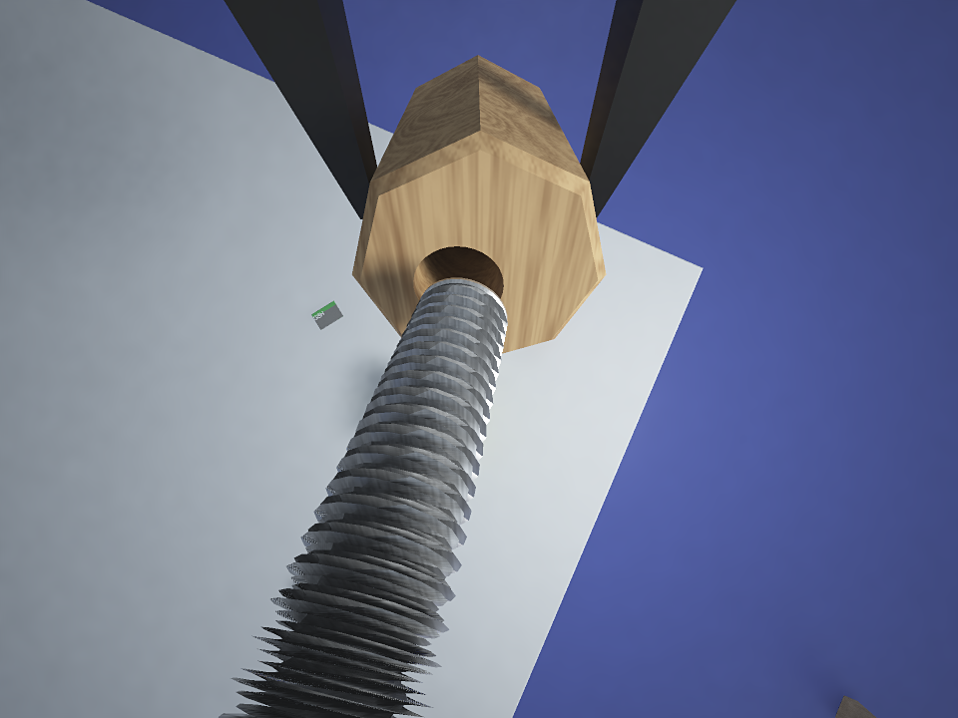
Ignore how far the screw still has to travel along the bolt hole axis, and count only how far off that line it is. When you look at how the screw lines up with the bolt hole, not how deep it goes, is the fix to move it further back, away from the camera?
No

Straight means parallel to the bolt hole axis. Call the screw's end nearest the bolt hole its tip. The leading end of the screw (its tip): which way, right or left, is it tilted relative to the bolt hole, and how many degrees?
Right, 10.9°

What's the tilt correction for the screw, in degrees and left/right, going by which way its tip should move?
10.9° left

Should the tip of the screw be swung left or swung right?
It should be swung left.

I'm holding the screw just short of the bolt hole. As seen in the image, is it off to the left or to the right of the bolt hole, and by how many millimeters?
To the right, 1.3 mm

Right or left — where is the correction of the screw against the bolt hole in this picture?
Left

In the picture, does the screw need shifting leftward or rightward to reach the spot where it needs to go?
It needs shifting leftward.
